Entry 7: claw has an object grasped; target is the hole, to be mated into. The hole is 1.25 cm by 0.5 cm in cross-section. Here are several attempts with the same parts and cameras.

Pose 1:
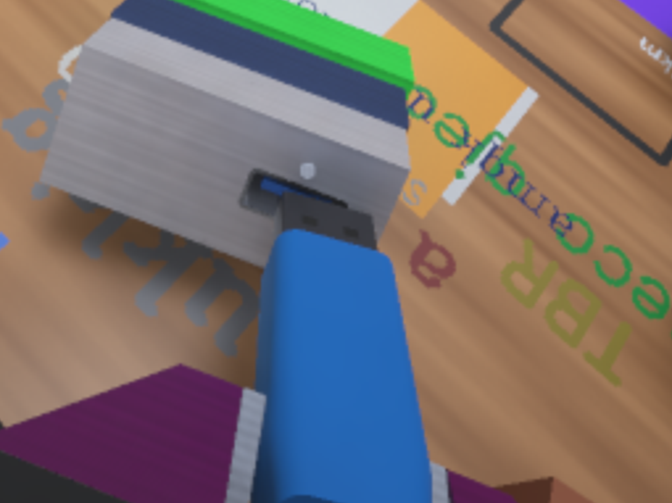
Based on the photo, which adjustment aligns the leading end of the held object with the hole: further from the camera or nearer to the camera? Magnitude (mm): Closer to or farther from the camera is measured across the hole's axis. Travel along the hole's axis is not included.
0.4 mm nearer

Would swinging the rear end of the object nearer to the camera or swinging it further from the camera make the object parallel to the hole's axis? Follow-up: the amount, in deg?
3 deg nearer

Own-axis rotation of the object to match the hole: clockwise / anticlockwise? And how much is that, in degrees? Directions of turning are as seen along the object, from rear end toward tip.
3 deg clockwise
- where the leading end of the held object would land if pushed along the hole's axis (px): (323, 212)

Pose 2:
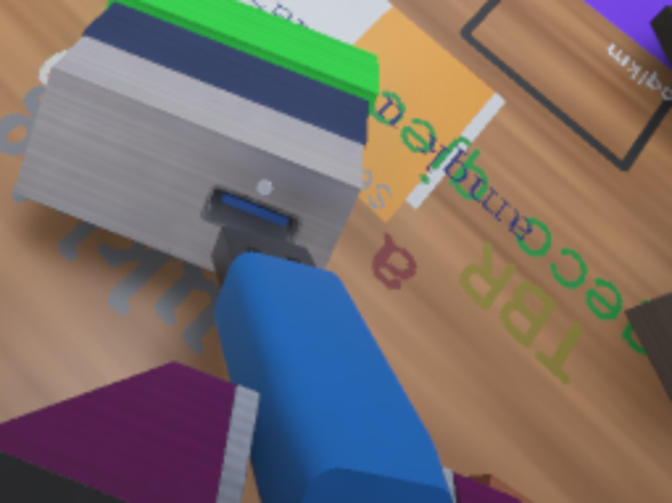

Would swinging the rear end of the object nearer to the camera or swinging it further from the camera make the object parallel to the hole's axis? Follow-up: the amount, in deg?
10 deg further

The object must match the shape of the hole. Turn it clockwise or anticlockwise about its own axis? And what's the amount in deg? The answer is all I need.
0 deg
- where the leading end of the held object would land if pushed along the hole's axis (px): (266, 221)

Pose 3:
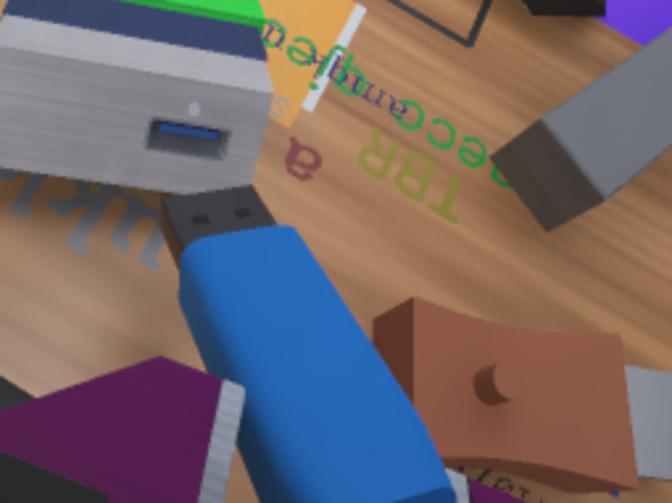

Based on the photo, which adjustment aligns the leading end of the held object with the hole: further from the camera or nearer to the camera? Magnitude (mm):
6.7 mm further

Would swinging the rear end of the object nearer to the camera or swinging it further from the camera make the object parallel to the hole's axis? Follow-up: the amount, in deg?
4 deg nearer

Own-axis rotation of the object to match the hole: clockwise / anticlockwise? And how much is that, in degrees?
10 deg clockwise
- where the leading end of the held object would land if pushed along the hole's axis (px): (196, 99)

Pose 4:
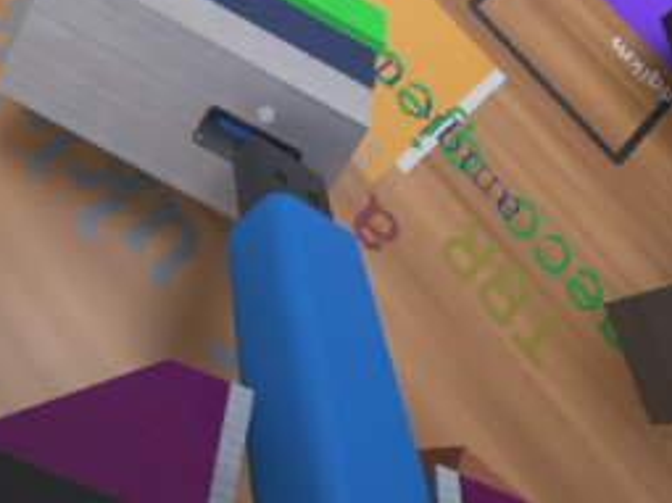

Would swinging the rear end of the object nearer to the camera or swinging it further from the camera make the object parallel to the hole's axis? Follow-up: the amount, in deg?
11 deg nearer

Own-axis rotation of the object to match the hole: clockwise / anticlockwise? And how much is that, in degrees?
15 deg anticlockwise
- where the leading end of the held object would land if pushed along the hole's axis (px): (280, 155)
